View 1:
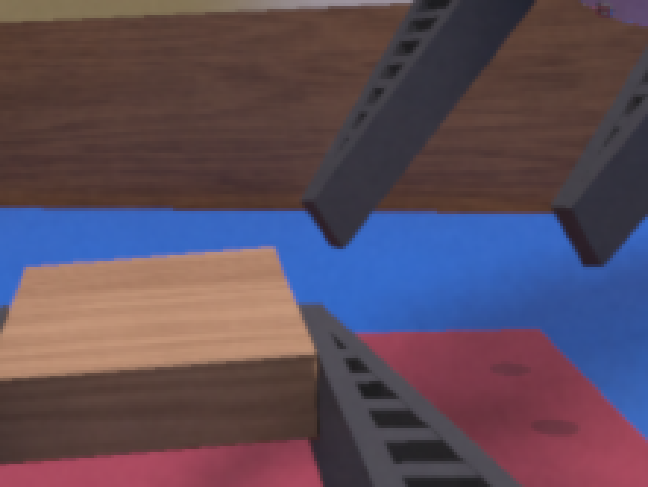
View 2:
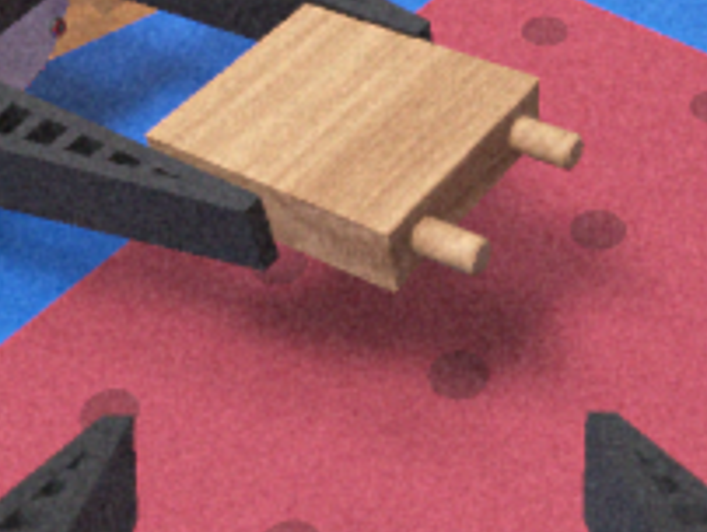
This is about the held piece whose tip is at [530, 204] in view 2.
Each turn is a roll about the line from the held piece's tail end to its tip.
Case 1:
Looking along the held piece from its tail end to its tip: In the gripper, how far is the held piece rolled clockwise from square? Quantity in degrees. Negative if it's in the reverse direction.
-5

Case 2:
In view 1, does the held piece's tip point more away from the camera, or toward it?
away
